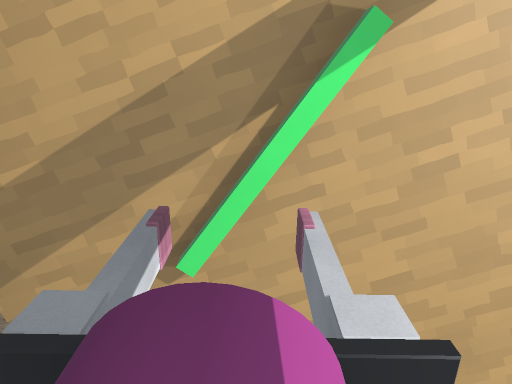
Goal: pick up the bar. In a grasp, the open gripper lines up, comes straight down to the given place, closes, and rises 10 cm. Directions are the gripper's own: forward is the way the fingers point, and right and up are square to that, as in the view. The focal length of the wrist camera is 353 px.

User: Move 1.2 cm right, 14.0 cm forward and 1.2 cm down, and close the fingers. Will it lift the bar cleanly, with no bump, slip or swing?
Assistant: Yes.
